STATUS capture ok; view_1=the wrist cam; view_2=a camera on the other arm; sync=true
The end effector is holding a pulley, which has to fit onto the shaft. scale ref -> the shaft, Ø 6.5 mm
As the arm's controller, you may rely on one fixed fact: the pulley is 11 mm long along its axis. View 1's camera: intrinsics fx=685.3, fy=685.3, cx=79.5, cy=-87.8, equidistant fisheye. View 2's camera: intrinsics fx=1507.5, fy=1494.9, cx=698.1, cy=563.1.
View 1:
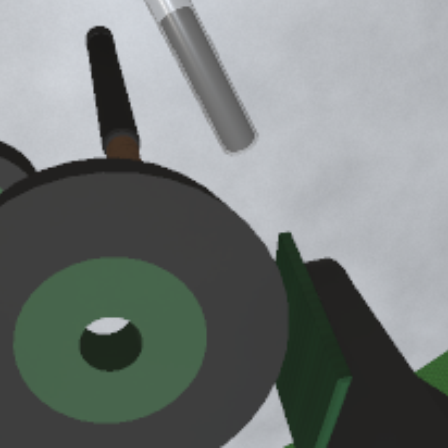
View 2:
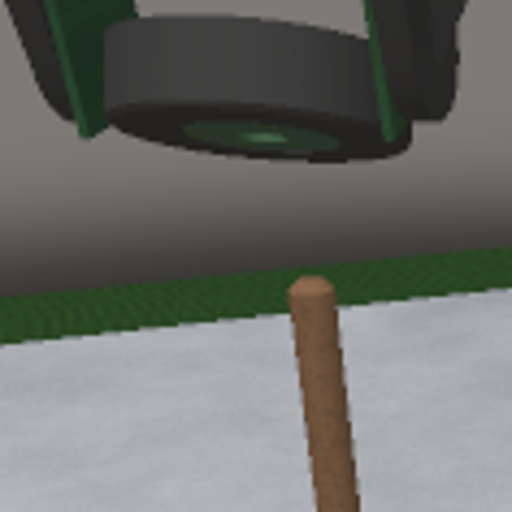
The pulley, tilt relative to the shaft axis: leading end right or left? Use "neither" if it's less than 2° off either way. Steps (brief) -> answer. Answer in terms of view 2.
Leading end at [261, 137]
10 mm back along its center line: [262, 65]
If it were straight, that would be at [252, 63]
The difference has a component of 10.5 px right
At about 7.48 px/mm, that's 10.5 / 7.48 = 1.4 mm
Its tail end leans asin(1.4 / 10) = 8° that way, so its leading end points left
=> left
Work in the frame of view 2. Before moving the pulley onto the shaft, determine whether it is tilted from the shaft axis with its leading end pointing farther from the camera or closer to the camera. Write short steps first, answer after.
If it were straight, the pulley would be seen about 82° from end-on
It's seen about 99° from end-on
Its tail end leans 99 - 82 = 17° farther from the camera, so its leading end points closer to the camera
=> closer
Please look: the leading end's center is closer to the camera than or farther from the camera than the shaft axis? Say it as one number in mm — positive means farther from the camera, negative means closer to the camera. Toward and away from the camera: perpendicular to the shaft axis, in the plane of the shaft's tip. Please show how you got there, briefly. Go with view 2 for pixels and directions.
View 2: leading end at [261, 137], shaft at [309, 279]
View 1: leading end at [105, 309], shaft at [145, 262]
Let g be the gap along the axis, d the offset away from view 2's camera, and s the offset to the right in view 2
s ≈ -4.0 mm
In view 2 it looks 20.0 mm out along the axis: 0.97 g + 0.23 d = 20.0
In view 1 it looks 5.1 mm out along the axis: 0.62 g - 0.76 d - 0.2 s = 5.1
Solving: g = 18.4 mm, d = 9.4 mm
=> 9.4
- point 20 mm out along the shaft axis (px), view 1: [164, 349]
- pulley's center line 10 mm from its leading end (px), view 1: [110, 339]
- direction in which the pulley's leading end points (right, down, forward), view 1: [-0.02, 0.20, 0.98]
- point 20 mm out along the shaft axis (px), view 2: [291, 134]
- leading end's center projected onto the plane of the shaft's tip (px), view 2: [279, 266]
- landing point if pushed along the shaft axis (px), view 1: [96, 231]
